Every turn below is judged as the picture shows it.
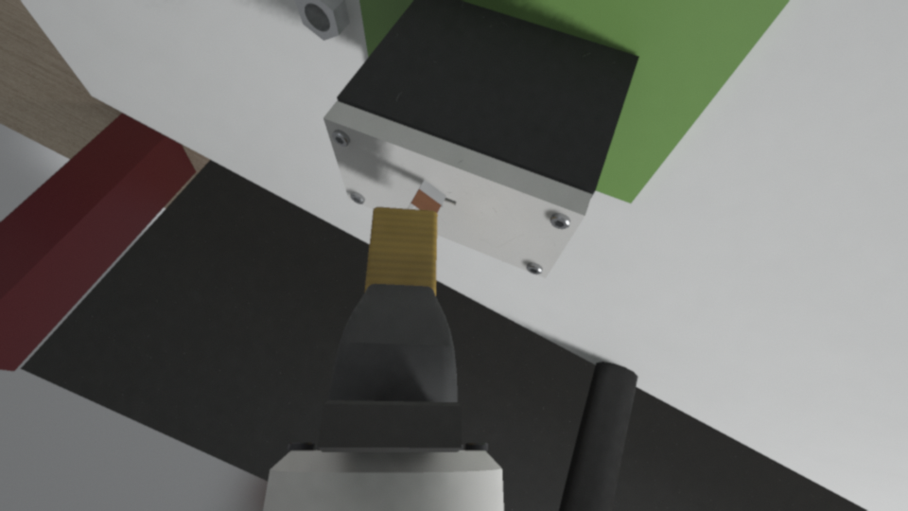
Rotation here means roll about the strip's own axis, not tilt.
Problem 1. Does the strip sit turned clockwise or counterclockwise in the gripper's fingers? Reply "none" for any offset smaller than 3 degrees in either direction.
clockwise
